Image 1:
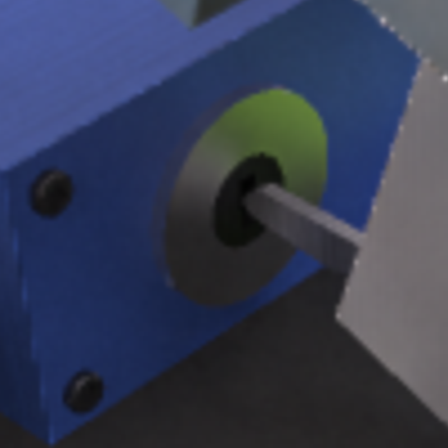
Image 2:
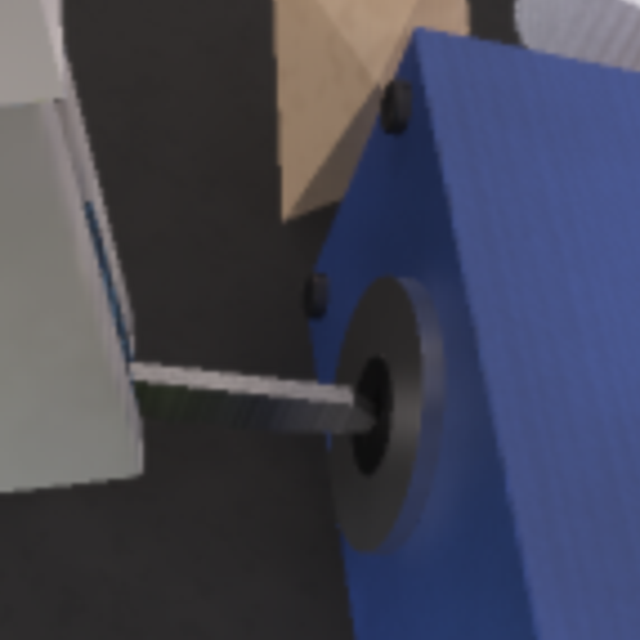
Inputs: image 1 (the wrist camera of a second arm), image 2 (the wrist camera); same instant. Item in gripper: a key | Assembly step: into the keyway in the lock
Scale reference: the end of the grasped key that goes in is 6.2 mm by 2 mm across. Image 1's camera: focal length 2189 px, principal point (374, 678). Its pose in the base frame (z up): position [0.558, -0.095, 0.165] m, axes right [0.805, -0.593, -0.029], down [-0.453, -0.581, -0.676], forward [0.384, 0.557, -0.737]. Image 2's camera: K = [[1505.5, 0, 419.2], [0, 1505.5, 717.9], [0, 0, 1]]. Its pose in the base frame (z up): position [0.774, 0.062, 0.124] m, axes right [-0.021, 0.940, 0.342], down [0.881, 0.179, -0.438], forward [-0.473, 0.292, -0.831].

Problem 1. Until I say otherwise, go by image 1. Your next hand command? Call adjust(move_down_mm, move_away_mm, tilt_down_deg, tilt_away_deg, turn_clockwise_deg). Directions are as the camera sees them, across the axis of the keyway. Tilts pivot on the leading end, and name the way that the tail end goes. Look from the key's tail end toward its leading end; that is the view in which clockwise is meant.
adjust(0.4, -0.1, 0, 0, 0)

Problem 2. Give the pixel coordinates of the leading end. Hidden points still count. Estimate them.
(251, 199)

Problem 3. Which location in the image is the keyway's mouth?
(248, 200)

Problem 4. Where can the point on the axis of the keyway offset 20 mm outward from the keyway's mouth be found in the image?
(367, 266)

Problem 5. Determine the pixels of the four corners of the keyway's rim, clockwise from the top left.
(238, 182), (254, 171), (258, 219), (242, 229)

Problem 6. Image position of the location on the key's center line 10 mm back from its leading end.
(309, 231)

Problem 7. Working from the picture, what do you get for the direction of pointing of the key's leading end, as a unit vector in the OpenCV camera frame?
[-0.72, -0.49, 0.49]

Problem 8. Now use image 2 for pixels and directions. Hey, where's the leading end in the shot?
(371, 417)

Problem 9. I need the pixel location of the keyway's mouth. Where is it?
(371, 416)

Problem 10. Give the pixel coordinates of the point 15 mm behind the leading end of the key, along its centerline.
(227, 402)

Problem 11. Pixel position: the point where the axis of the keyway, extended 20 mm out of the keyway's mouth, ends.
(178, 397)

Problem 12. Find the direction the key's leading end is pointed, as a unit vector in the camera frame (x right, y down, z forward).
[0.93, 0.03, 0.37]

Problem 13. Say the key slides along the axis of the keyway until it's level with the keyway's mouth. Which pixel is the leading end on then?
(372, 418)

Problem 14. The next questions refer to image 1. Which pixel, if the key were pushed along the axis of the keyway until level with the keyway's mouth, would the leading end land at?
(250, 198)

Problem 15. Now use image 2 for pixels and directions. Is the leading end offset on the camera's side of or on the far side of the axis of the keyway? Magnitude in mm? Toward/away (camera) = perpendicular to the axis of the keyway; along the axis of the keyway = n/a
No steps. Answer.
0.3 mm to the camera's side
